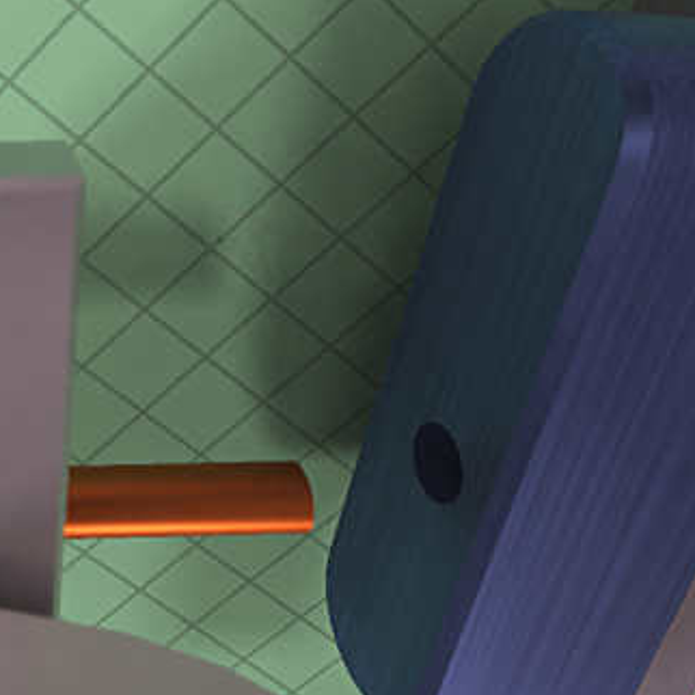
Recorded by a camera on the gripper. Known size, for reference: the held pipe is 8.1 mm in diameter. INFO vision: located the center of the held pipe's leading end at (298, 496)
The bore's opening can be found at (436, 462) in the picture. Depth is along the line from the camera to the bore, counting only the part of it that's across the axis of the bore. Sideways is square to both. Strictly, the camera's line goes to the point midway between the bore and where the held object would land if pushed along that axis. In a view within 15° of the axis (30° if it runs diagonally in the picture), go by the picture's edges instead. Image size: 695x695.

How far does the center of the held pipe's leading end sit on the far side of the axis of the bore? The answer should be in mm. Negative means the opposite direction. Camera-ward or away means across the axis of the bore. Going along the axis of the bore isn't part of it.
10.2
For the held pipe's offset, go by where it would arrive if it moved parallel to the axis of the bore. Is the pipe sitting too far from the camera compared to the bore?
Yes
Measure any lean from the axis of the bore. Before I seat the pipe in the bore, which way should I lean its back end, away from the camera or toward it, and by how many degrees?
Toward the camera, by 3 degrees.
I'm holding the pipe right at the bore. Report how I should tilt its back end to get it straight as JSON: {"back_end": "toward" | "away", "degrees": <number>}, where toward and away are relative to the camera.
{"back_end": "toward", "degrees": 3}
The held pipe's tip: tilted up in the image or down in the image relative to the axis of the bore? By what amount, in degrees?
3° up
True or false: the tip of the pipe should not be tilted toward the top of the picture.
True
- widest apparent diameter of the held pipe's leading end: 74 px
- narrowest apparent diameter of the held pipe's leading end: 28 px
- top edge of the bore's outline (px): (430, 421)
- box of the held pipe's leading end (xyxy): [283, 460, 314, 533]
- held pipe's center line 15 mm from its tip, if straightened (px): (173, 492)
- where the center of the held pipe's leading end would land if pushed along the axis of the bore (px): (390, 499)
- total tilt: 4°
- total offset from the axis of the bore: 11.0 mm
